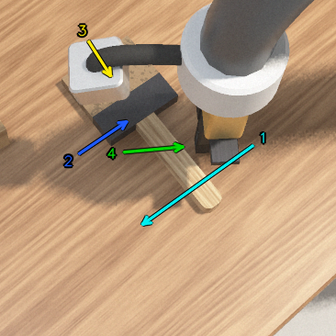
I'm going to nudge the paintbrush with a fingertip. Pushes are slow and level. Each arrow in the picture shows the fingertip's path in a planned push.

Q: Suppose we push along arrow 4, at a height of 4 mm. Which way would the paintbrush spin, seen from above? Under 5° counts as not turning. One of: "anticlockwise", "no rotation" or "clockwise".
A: anticlockwise

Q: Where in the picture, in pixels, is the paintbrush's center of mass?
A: (137, 112)

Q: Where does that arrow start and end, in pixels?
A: From (124, 152) to (182, 146)
